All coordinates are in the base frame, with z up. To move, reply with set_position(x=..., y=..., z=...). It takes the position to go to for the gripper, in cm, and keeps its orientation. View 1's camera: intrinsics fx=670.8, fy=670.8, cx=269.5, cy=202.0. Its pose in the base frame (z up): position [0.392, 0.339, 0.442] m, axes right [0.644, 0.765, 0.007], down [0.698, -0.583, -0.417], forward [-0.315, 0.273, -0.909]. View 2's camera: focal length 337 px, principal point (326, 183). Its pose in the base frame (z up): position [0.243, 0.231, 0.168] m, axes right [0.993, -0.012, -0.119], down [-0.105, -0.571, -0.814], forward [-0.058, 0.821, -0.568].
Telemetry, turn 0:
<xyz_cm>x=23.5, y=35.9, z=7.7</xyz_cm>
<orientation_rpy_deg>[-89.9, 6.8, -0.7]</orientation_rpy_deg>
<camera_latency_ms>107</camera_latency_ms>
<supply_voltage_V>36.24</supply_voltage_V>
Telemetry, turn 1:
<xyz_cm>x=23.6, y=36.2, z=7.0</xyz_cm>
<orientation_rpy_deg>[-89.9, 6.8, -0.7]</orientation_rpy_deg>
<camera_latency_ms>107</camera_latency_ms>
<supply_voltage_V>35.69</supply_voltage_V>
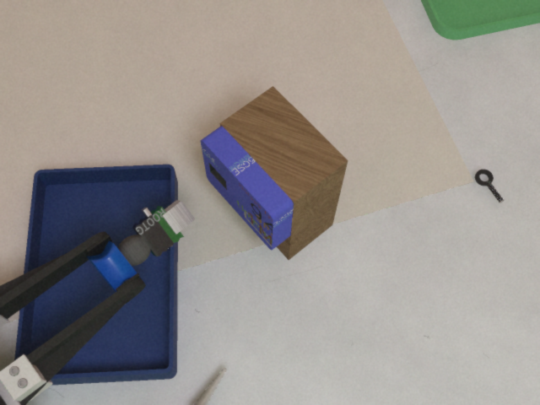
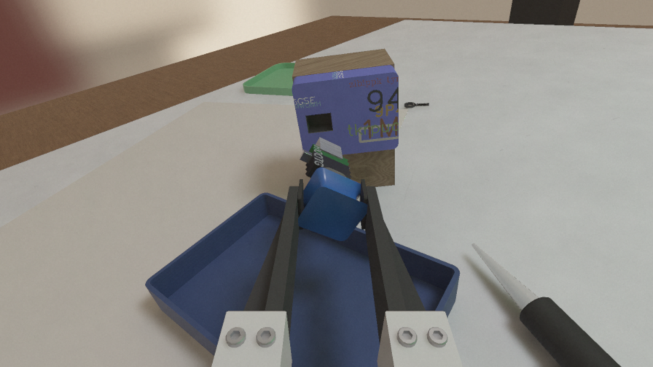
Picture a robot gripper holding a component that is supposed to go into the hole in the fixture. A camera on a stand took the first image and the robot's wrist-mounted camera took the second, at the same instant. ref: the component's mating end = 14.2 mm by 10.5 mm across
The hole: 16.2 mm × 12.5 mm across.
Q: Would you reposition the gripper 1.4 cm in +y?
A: set_position(x=23.6, y=37.6, z=7.0)
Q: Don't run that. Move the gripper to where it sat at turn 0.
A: set_position(x=23.5, y=35.9, z=7.7)
